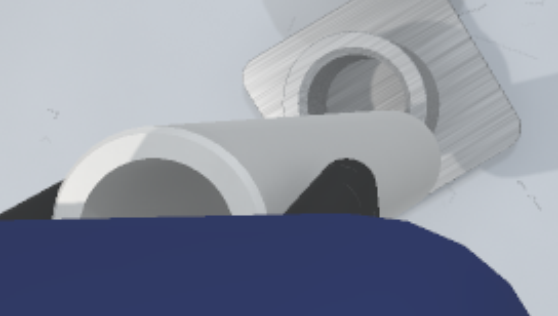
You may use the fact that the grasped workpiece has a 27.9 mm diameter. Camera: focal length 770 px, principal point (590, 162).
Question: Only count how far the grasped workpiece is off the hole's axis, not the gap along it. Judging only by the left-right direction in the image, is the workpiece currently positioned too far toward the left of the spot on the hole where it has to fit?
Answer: No
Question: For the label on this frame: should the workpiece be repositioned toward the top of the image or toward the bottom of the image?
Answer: Top
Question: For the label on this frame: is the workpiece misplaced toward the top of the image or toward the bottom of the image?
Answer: Bottom
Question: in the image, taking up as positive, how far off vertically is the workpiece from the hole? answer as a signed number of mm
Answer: -16.0 mm
